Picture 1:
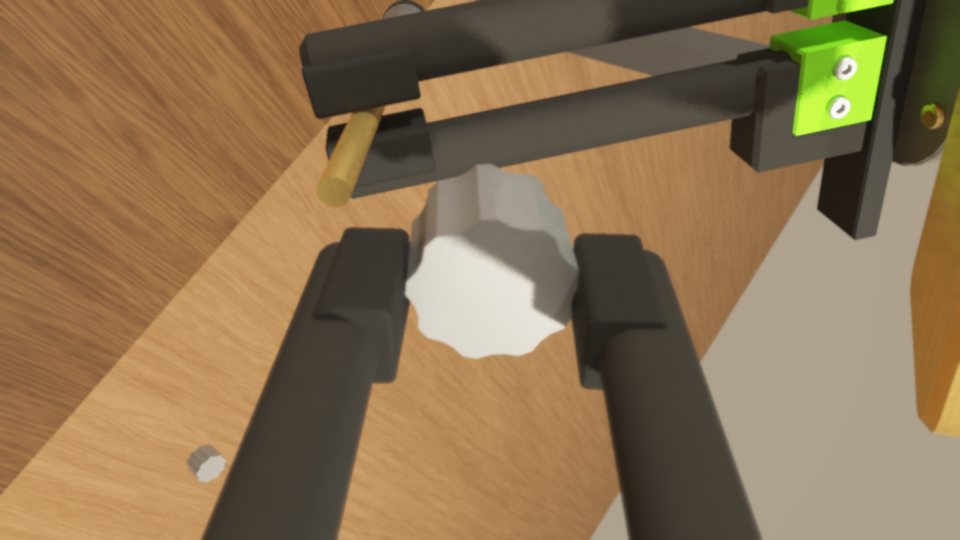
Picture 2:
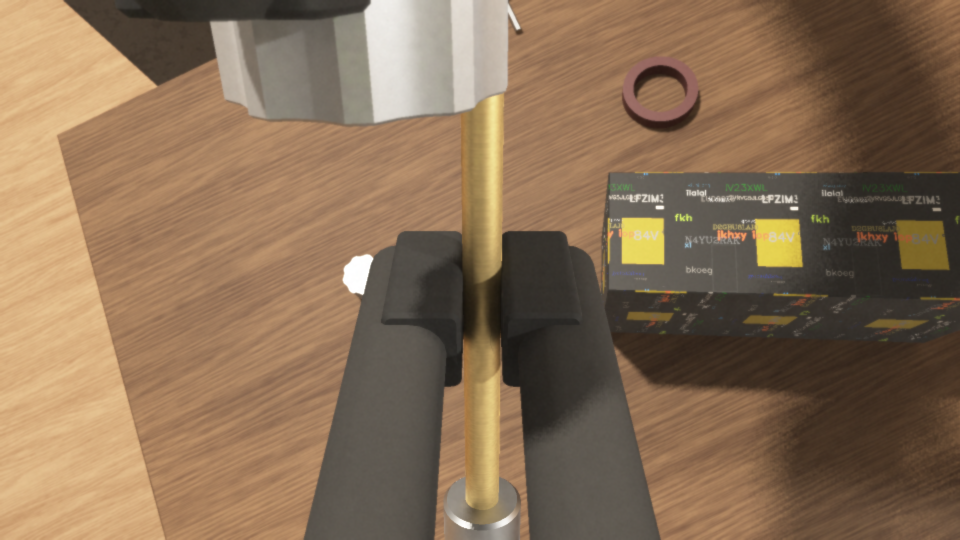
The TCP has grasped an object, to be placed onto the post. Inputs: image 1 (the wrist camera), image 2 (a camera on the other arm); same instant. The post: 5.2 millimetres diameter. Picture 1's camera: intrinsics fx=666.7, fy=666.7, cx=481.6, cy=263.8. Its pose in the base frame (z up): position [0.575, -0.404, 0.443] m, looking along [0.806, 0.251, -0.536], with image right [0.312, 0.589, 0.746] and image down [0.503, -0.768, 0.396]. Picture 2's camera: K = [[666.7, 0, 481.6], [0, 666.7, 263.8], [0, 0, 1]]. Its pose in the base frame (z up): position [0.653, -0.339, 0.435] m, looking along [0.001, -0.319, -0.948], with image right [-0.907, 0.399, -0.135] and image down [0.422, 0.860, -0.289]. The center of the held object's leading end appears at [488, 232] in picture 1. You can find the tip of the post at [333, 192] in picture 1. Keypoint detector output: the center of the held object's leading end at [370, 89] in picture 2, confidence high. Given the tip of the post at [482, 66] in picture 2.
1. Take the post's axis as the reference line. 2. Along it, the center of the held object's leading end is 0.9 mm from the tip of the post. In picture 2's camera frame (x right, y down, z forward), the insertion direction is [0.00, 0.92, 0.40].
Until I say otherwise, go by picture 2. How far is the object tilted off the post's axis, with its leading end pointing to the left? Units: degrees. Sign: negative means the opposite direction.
-1
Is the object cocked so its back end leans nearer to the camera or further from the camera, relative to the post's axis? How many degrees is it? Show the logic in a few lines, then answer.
If it were straight, the object would be seen about 81° from end-on
It's seen about 78° from end-on
Its back end leans 81 - 78 = 3° nearer to the camera, so its leading end points further from the camera
Answer: Nearer, 3°
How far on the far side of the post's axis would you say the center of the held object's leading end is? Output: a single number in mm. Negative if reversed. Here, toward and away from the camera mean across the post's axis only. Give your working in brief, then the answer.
Picture 2: leading end at [370, 89], post at [482, 66]
Picture 1: leading end at [488, 232], post at [333, 192]
Let g be the gap along the axis, d the offset away from picture 2's camera, and s the offset to the right in picture 2
s ≈ -11.1 mm
In picture 2 it looks -1.9 mm out along the axis: 0.99 g + 0.13 d + 0.01 s = -1.9
In picture 1 it looks 23.7 mm across the axis (right is positive): -0.77 d - 0.64 s = 23.7
Solving: g = 1.0 mm, d = -21.6 mm
Answer: -21.6
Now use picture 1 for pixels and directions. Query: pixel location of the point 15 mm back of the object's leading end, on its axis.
[493, 291]
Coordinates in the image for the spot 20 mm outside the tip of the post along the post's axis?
[300, 268]
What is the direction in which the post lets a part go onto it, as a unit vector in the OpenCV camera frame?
[0.03, -0.57, 0.82]
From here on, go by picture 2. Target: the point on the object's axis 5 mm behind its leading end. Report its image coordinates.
[364, 28]
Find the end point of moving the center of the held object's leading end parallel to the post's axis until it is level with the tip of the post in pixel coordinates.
[370, 100]
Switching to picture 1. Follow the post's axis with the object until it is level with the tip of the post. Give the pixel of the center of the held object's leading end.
[488, 229]
